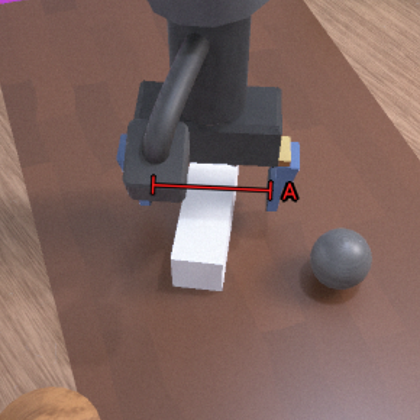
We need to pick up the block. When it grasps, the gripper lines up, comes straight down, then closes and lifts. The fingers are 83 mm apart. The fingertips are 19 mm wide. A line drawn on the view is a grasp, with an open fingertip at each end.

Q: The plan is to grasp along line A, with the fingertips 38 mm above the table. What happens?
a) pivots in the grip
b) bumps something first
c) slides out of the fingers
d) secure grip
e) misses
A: e
